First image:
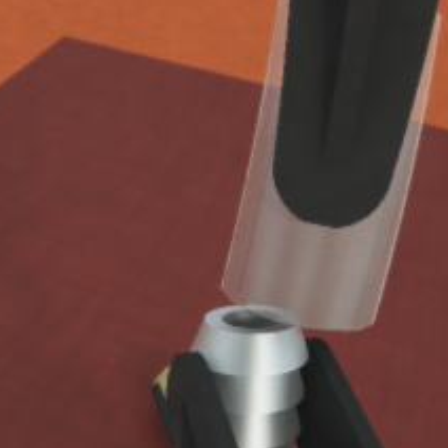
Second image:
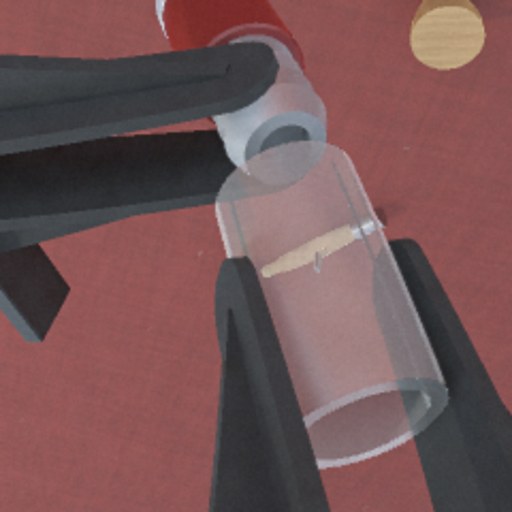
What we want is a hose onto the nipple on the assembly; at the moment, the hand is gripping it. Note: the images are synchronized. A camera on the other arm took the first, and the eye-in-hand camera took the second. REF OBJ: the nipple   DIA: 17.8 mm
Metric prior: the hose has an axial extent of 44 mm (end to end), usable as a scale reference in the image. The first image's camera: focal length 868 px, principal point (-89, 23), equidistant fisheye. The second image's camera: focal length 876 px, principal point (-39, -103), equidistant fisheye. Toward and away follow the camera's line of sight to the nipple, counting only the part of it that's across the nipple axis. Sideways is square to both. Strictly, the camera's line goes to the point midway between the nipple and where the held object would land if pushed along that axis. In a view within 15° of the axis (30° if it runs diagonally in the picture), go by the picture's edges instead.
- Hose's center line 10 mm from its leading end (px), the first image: (314, 236)
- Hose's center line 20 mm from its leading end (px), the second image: (319, 289)
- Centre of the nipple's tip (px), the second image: (286, 148)
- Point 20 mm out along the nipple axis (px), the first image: (257, 184)
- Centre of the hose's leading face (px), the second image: (285, 192)
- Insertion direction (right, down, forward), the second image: [0.03, -0.29, 0.96]
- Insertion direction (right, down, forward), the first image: [0.01, 1.00, -0.03]
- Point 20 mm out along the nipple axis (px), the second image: (324, 224)
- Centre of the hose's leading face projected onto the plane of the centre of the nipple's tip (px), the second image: (280, 182)

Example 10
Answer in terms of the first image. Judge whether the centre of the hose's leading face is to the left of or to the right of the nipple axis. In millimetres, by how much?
7 mm right

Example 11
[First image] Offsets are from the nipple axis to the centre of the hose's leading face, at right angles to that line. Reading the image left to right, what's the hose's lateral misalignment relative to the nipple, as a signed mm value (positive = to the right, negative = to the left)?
+7 mm
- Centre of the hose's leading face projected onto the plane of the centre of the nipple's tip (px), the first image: (296, 320)
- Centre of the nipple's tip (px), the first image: (251, 318)
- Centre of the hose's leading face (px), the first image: (297, 302)
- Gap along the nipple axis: 3 mm
